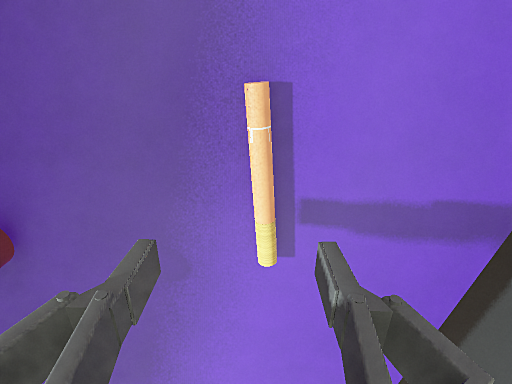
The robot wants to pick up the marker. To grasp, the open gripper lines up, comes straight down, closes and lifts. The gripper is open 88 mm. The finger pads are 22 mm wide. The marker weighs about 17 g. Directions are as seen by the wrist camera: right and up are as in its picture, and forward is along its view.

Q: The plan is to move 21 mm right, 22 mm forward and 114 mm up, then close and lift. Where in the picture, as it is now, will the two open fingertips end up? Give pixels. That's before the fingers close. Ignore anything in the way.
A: [204, 69] and [342, 70]

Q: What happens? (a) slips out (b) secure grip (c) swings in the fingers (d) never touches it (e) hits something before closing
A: b

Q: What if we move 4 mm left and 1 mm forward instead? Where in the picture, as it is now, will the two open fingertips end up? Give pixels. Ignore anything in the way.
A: [152, 255] and [308, 257]

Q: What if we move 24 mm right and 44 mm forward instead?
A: [213, 242] and [336, 243]

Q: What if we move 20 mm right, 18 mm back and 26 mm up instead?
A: [185, 211] and [363, 213]

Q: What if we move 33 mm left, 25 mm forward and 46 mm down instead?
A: [121, 317] and [257, 319]

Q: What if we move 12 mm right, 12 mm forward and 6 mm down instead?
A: [185, 261] and [331, 263]

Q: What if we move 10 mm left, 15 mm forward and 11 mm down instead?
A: [150, 268] and [293, 269]
